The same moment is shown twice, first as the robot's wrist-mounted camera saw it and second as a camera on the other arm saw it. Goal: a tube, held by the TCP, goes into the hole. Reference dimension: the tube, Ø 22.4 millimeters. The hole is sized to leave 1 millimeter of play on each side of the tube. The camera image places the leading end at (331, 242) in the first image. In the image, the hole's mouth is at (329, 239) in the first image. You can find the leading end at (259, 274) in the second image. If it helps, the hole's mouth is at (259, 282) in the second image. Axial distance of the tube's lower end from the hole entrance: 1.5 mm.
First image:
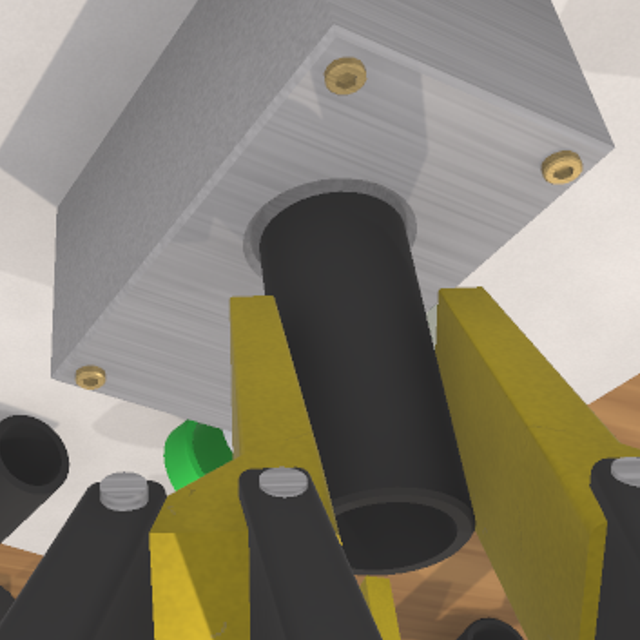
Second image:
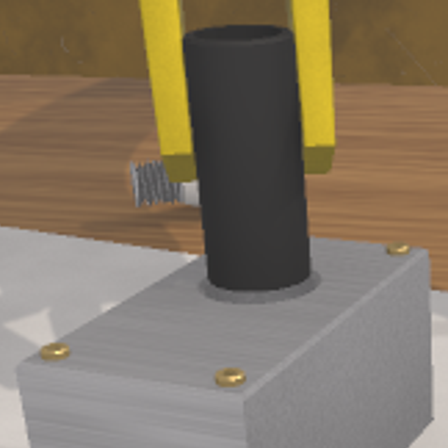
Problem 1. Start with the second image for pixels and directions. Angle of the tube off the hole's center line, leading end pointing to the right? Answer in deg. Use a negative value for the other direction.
0
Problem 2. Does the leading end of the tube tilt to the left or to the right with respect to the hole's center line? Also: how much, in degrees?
0°
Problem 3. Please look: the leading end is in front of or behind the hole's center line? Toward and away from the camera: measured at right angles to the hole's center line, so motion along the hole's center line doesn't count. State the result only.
behind
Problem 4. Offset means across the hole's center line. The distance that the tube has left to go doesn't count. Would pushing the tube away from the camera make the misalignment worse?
Yes
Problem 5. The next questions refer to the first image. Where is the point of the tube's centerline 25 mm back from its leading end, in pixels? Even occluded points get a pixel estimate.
(355, 373)
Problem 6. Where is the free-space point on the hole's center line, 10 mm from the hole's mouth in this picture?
(337, 288)
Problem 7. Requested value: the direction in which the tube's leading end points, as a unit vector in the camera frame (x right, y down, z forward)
[0.02, -0.75, 0.67]
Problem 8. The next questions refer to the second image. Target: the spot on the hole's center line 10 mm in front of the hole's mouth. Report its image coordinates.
(255, 238)
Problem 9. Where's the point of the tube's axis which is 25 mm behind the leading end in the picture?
(249, 160)
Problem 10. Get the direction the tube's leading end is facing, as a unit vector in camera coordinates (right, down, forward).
[0.02, 0.88, 0.47]
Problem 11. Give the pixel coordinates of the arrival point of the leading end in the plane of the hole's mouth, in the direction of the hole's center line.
(260, 281)
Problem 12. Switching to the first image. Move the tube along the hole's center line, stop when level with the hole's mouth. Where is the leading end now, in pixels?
(330, 235)
